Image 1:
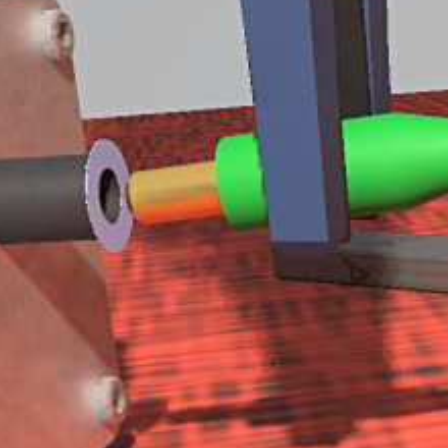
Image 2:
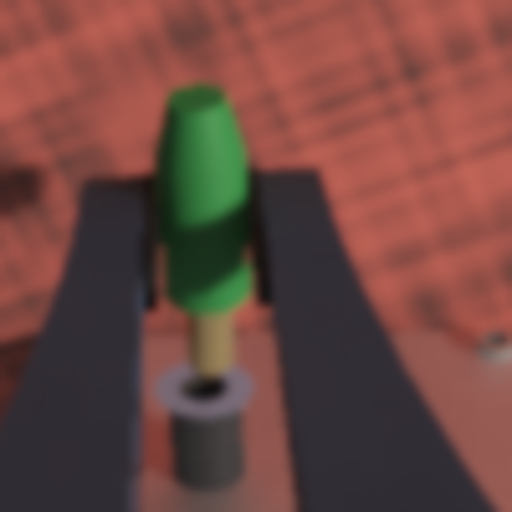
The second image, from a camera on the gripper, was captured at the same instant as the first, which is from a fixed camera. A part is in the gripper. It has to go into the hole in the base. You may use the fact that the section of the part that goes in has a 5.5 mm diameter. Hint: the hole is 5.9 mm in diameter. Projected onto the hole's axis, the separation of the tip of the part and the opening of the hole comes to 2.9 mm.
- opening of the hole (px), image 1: (109, 196)
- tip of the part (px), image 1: (133, 199)
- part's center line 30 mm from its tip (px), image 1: (411, 160)
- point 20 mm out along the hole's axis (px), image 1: (296, 186)
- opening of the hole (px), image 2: (204, 388)
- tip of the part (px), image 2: (211, 366)
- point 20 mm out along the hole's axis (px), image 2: (195, 240)
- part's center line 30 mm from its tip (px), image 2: (198, 147)
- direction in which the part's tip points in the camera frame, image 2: [0.10, 0.85, 0.53]
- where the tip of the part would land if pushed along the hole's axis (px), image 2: (212, 386)
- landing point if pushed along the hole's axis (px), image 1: (106, 200)
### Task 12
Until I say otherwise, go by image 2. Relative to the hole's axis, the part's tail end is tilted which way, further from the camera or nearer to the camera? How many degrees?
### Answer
nearer, 5 deg
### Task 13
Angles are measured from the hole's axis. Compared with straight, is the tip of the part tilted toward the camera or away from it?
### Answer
The tip is tilted 5° away from the camera.
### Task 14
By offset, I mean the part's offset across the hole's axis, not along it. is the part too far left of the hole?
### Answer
no
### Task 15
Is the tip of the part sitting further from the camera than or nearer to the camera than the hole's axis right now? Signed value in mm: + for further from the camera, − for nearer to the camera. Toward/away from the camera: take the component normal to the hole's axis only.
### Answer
0
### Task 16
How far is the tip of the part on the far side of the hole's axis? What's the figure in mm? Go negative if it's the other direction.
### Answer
0
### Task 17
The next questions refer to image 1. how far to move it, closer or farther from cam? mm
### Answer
farther, 1 mm
